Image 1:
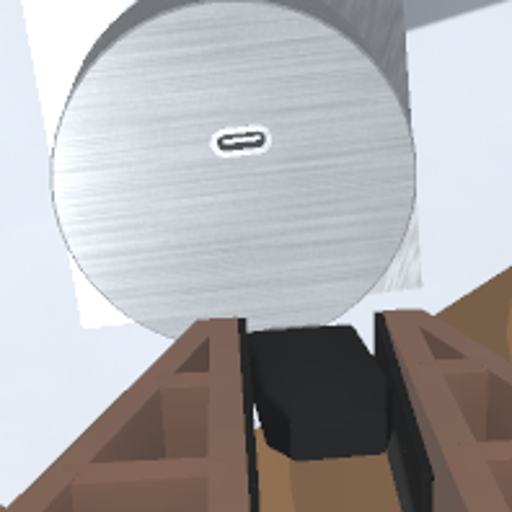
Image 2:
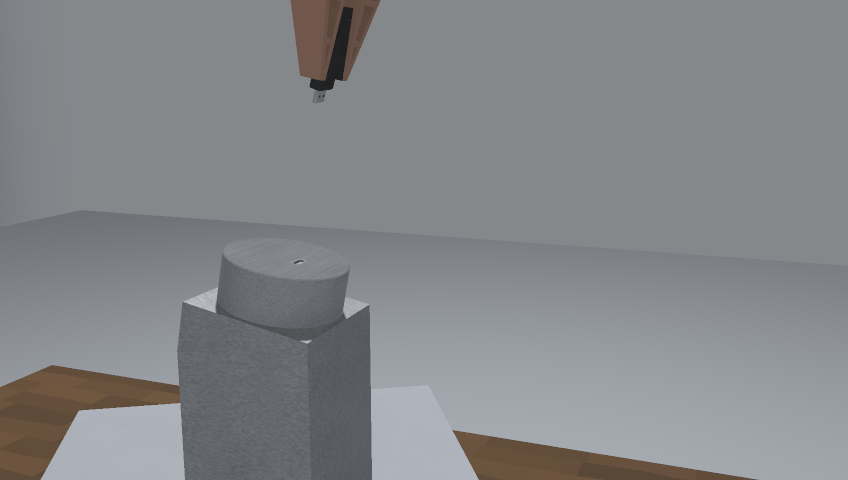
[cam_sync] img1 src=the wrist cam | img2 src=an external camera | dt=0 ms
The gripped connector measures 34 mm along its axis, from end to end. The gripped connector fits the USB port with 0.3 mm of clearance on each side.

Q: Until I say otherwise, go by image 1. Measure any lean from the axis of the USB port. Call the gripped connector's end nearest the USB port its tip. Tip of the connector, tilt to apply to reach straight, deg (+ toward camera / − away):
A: 7°

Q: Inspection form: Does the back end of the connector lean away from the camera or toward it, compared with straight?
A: The back end leans 7° toward the camera.

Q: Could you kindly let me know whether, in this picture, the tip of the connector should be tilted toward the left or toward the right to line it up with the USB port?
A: The tip should be tilted toward the right.

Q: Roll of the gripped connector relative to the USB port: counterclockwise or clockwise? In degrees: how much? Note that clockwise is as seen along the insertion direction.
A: clockwise, 4 degrees
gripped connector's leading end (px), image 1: (292, 335)
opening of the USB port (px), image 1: (241, 141)
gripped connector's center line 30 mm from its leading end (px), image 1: (332, 422)
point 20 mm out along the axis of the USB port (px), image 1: (244, 174)
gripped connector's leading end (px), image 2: (318, 101)
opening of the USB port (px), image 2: (298, 261)
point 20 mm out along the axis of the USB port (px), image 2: (303, 225)
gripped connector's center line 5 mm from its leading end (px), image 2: (320, 92)
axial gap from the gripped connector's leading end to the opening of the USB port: 85.3 mm
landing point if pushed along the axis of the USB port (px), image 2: (294, 263)
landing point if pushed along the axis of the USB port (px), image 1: (262, 139)
